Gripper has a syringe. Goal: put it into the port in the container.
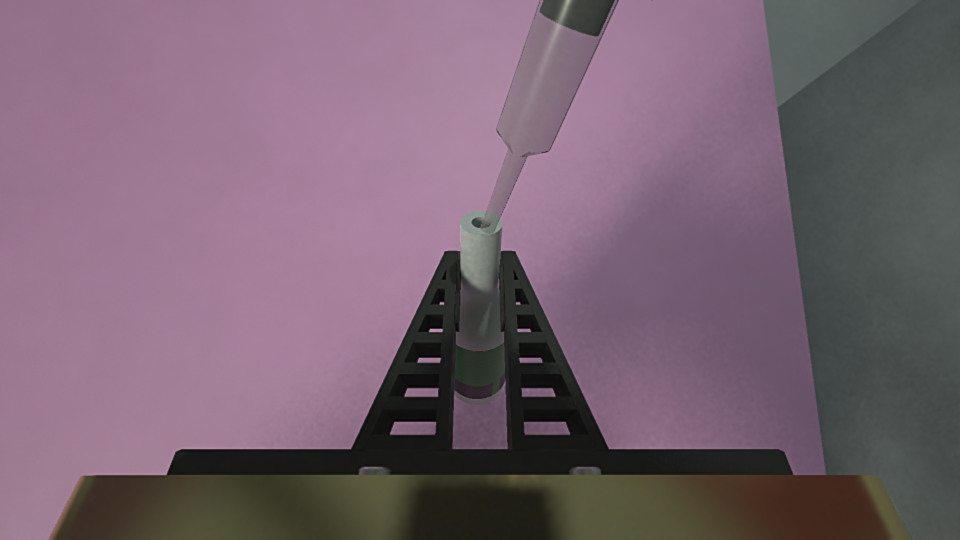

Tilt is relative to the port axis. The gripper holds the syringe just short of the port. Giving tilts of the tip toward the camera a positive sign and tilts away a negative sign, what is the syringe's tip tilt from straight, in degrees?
-2°
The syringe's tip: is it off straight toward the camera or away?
Away, by 2°.
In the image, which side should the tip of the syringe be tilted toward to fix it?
Right
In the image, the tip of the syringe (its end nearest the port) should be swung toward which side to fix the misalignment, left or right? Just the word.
right
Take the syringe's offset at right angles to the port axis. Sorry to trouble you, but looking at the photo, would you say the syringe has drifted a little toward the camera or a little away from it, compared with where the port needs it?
toward
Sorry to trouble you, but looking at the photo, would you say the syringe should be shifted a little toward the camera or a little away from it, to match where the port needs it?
away
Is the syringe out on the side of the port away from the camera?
No
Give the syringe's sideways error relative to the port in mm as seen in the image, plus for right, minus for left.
+2 mm
